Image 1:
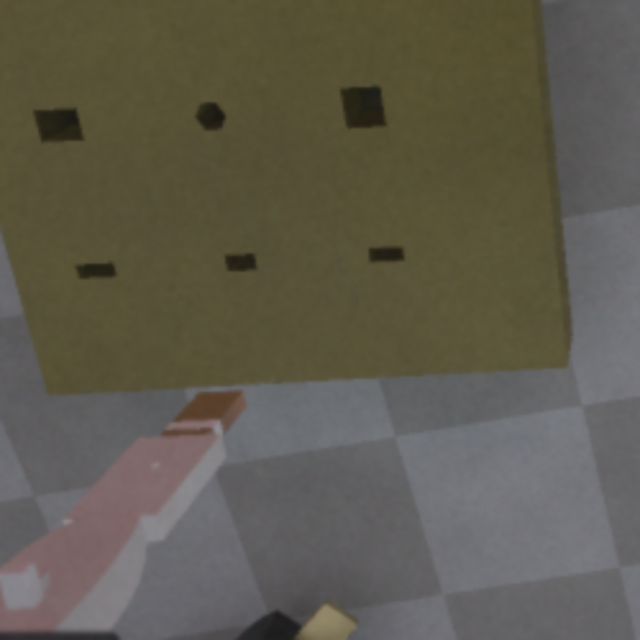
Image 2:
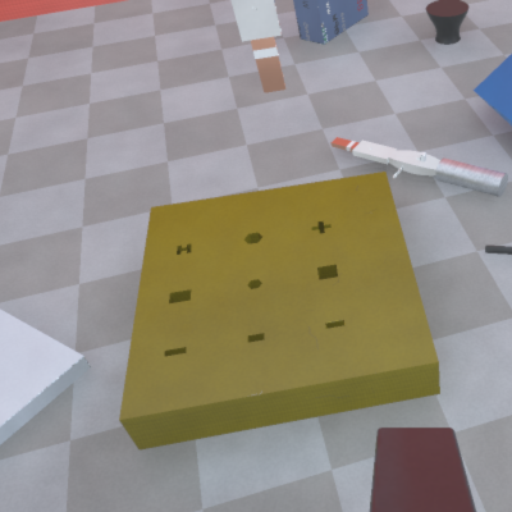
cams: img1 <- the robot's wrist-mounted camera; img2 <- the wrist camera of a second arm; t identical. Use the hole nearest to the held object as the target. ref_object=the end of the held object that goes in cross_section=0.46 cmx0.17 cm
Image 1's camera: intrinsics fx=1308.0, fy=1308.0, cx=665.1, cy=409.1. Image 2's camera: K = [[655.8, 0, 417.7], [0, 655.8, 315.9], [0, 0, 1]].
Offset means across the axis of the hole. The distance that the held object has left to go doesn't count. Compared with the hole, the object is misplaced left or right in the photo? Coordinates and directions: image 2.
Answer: Left

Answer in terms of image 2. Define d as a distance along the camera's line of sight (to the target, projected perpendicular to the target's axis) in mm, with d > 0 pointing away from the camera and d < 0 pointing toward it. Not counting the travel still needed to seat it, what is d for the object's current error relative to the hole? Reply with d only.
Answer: 7.2

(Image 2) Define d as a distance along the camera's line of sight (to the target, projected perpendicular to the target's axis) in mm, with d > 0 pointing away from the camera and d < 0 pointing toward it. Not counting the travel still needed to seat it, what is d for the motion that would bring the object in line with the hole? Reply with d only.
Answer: -7.2

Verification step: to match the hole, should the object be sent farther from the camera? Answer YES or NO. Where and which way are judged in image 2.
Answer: NO
